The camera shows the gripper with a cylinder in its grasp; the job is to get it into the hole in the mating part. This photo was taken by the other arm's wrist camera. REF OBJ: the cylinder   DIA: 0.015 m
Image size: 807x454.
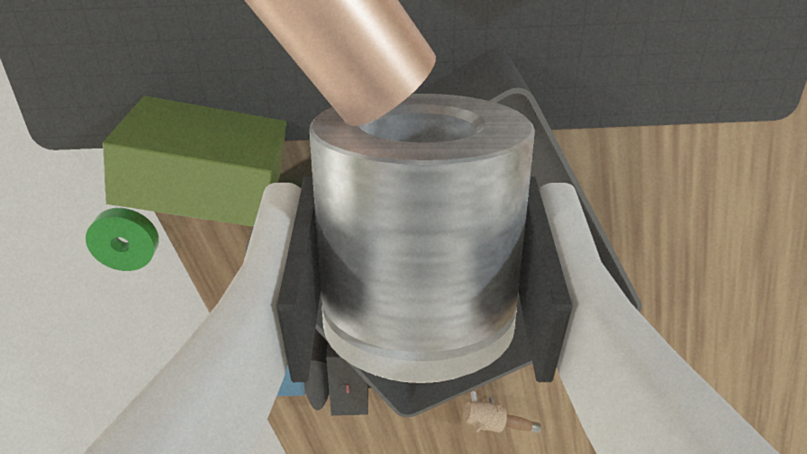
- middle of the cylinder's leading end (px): (389, 87)
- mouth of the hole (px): (421, 121)
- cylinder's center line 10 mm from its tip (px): (343, 26)
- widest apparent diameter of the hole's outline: 112 px
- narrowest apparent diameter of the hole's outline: 34 px
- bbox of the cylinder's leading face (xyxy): [345, 51, 435, 125]
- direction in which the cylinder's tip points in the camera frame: [0.57, 0.66, 0.48]
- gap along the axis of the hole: 4 mm
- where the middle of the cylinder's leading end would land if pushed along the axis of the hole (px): (389, 120)
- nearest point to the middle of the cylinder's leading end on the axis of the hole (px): (422, 89)

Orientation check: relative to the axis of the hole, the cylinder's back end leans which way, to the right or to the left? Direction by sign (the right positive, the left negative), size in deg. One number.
-35

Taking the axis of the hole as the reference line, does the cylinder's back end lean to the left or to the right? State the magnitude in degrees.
left, 35 degrees

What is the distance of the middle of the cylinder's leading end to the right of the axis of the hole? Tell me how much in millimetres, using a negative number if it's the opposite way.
-4

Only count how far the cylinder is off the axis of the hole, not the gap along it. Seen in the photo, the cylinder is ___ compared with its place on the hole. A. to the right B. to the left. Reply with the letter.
B

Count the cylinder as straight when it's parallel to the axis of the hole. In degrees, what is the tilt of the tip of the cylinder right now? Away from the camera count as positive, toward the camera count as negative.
+9°

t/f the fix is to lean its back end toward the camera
false
